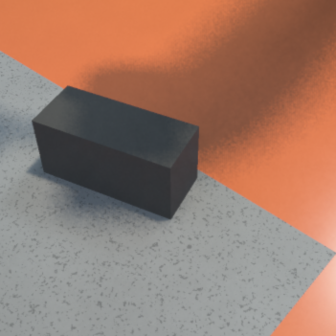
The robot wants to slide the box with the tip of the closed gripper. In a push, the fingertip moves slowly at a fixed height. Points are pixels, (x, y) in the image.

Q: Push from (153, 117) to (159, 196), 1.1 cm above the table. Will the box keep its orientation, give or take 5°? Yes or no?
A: No
